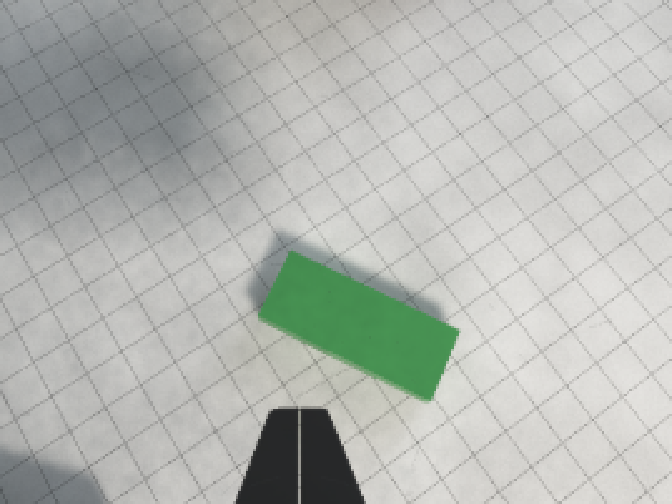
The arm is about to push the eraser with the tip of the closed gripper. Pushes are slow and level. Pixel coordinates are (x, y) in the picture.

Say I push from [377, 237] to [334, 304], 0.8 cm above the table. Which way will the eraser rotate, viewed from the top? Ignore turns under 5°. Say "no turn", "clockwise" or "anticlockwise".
anticlockwise
